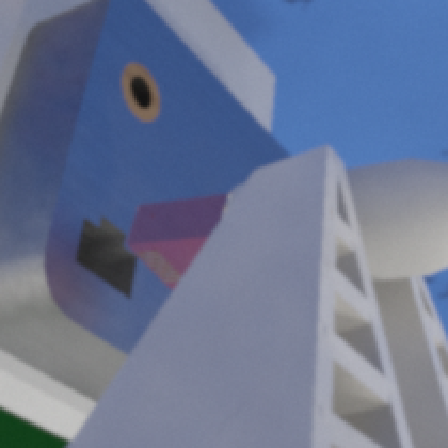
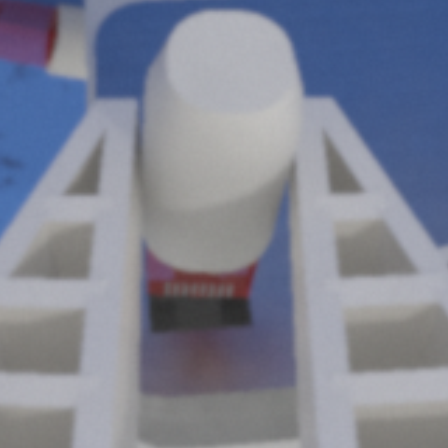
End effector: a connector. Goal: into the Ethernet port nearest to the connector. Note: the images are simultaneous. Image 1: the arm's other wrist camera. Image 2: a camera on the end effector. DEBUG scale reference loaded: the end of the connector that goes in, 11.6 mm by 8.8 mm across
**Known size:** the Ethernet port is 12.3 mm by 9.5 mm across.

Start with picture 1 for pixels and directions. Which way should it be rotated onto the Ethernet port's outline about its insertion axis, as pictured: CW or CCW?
CCW
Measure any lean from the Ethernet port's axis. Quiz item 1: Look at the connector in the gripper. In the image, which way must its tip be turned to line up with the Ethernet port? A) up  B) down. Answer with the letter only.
B
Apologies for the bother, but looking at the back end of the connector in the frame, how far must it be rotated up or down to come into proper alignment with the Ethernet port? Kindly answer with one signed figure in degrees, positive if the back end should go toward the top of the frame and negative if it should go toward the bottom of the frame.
+6.6°
